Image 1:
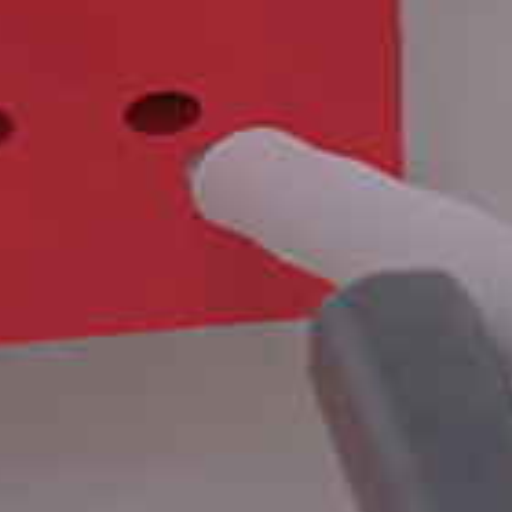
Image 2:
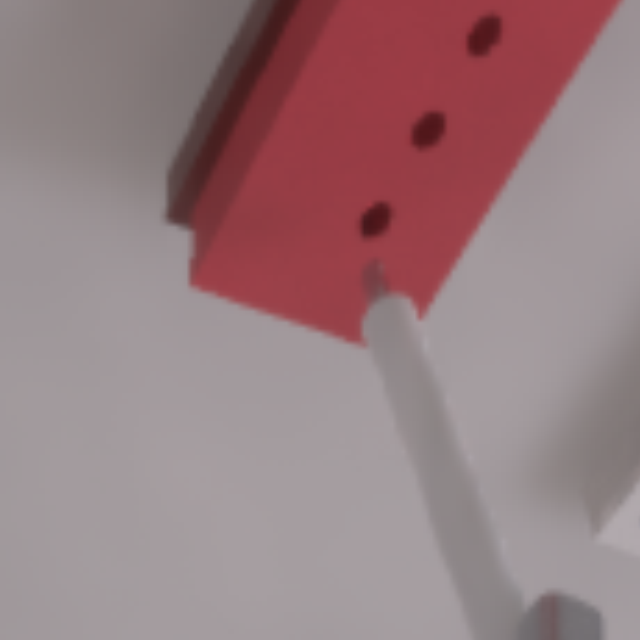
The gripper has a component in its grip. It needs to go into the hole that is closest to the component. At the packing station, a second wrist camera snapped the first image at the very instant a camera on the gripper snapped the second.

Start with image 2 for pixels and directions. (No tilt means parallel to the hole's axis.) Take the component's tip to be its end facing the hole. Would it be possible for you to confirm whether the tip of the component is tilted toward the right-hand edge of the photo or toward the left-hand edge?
It is tilted toward the left-hand edge.
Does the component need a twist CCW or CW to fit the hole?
It needs a 17° twist CW.
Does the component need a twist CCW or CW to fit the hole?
It needs a 17° twist CW.
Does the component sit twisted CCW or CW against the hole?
It sits twisted 17° CCW.
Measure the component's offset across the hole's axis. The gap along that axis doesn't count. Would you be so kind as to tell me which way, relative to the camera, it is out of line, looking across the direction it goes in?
Away from the camera
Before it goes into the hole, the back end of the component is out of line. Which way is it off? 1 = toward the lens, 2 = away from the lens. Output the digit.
2
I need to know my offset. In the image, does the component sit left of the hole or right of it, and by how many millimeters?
Left of it, 1 mm
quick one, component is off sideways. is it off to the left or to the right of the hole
to the left
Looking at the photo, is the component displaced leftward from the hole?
Yes
